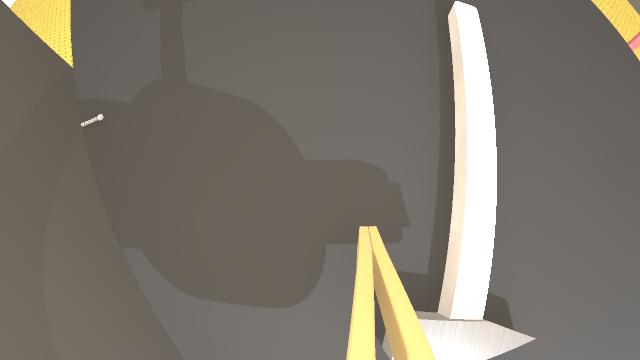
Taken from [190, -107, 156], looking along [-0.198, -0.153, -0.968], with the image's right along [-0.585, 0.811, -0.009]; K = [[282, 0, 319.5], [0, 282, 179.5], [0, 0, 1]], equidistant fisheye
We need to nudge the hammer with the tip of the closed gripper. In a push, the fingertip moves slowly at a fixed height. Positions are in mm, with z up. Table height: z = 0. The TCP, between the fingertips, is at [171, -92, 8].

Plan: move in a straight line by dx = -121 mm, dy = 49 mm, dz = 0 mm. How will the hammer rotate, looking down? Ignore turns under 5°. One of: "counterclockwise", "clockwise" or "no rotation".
clockwise
